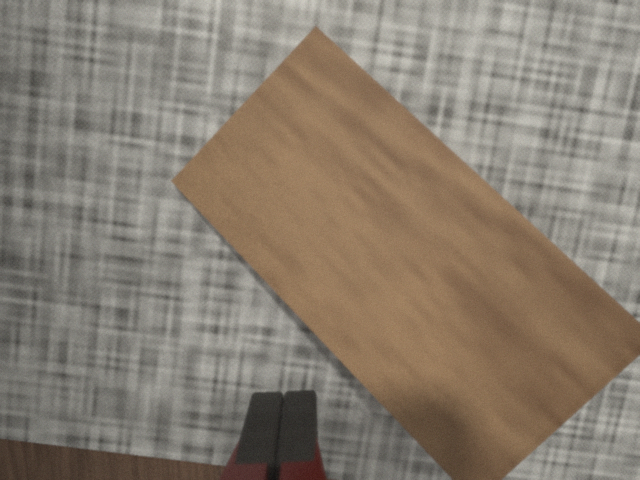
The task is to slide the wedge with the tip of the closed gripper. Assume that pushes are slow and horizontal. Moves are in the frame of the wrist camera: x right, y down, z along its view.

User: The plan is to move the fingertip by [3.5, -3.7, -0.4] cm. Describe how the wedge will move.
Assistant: It slides along with almost no turn.
